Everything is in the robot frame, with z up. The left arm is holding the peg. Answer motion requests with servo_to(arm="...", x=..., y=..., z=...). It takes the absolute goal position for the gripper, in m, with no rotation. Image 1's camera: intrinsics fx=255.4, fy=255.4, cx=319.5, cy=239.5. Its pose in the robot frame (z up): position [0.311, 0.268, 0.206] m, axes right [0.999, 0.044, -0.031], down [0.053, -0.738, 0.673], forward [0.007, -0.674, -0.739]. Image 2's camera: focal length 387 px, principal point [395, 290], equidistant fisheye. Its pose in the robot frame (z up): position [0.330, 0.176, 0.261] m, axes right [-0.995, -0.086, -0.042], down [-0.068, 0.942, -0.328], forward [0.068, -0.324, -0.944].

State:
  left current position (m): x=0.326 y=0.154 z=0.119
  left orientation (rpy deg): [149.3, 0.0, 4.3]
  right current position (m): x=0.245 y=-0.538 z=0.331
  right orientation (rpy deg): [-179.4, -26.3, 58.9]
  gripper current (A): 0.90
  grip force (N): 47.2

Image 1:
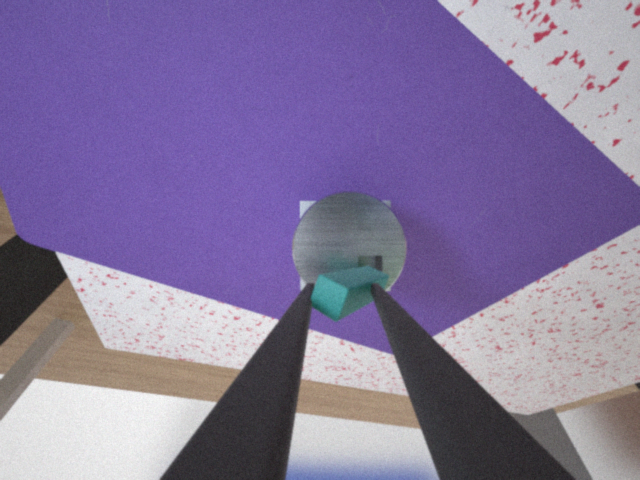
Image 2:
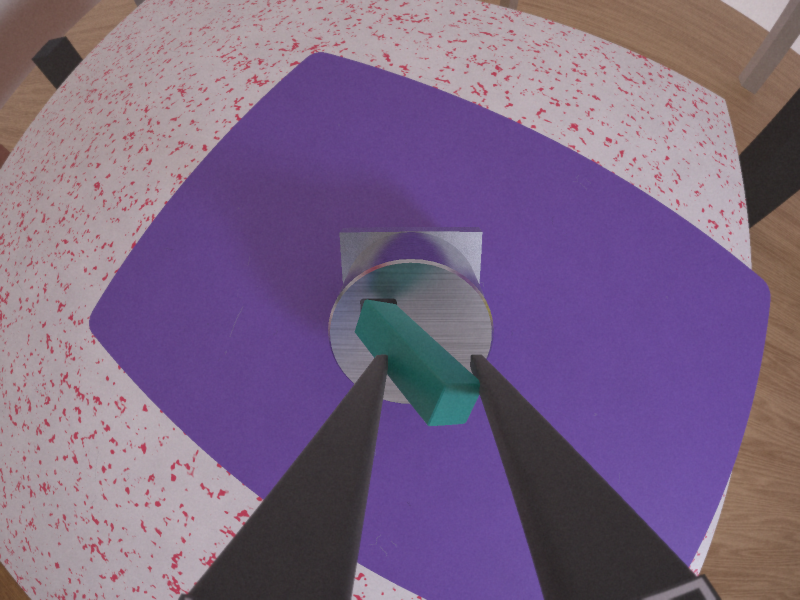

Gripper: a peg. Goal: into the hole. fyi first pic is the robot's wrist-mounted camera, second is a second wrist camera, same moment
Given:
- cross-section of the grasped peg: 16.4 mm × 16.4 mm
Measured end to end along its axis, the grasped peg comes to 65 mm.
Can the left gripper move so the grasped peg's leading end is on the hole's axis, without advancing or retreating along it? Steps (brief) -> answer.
Now at x=0.326 y=0.154 z=0.119
Move by x=0.000 y=0.005 z=-0.005
x: 0.326 + 0.000 = 0.326
y: 0.154 + 0.005 = 0.159
z: 0.119 - 0.005 = 0.114
Answer: servo_to(arm="left", x=0.326, y=0.159, z=0.114)
